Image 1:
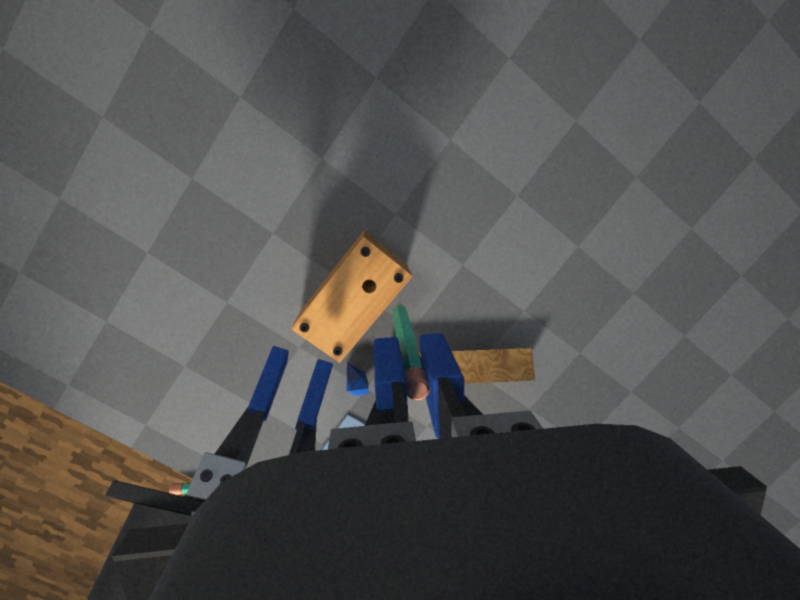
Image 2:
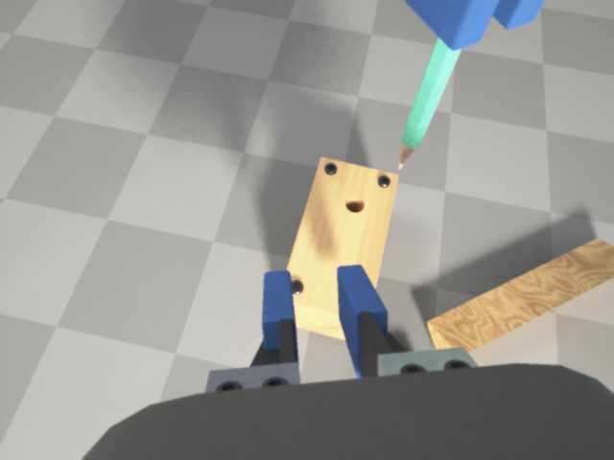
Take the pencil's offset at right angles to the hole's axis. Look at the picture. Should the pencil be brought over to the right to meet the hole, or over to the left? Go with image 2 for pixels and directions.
left

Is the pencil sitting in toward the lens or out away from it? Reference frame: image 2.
out

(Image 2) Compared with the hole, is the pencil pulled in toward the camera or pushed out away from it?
Pushed out
